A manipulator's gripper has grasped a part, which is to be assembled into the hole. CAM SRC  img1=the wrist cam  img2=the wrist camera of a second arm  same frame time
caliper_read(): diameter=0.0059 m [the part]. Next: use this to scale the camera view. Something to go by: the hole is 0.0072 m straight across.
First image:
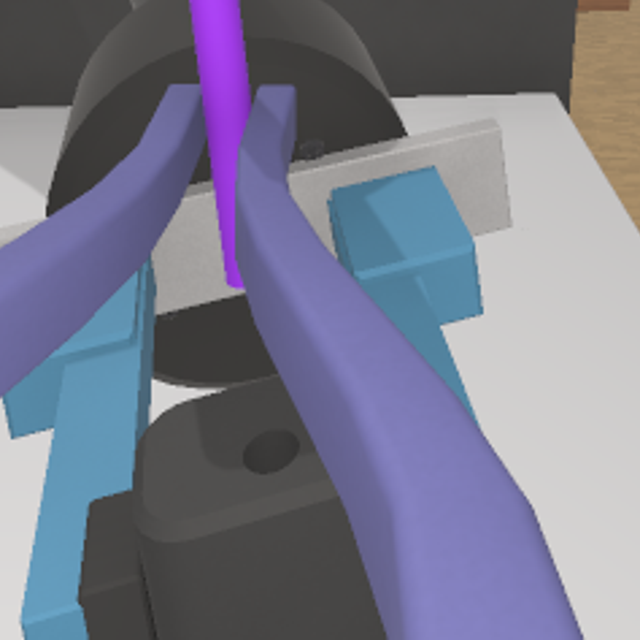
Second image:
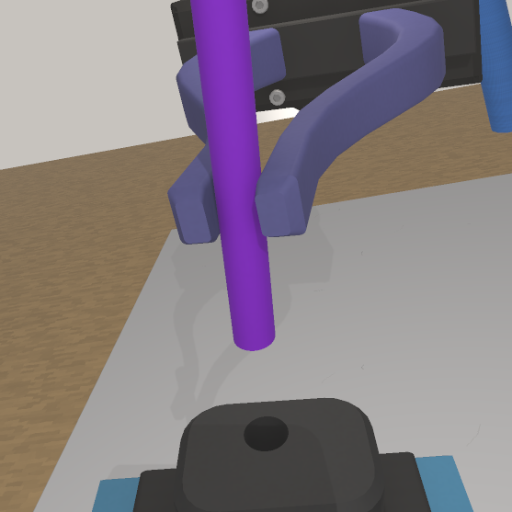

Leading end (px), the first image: (249, 275)
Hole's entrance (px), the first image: (271, 451)
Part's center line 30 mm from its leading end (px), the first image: (220, 50)
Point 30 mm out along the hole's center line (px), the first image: (235, 241)
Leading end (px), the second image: (254, 336)
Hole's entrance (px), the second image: (266, 433)
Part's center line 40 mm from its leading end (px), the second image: (223, 48)
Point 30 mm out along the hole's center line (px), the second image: (256, 270)
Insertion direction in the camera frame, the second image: [0.03, 0.93, 0.36]
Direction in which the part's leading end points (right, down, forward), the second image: [0.06, 0.90, 0.42]
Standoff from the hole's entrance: 22.2 mm
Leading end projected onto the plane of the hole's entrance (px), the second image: (261, 456)
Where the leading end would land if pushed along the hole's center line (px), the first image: (273, 424)
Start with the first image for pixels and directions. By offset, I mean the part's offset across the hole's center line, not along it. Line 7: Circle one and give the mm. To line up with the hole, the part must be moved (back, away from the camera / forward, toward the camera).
Forward, toward the camera, 4.5 mm
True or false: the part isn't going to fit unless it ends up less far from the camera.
True
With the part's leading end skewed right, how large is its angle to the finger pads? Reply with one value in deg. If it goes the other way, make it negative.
7
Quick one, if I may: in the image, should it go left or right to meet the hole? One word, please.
left
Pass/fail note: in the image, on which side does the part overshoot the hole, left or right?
Right
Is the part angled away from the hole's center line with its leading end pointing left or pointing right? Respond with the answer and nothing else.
Left
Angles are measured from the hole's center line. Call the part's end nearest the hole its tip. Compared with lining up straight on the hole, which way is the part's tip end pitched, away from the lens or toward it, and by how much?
Toward the lens, 4°
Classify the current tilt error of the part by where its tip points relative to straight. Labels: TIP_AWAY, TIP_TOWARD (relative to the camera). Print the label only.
TIP_TOWARD
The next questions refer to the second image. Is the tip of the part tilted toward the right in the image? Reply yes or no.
yes
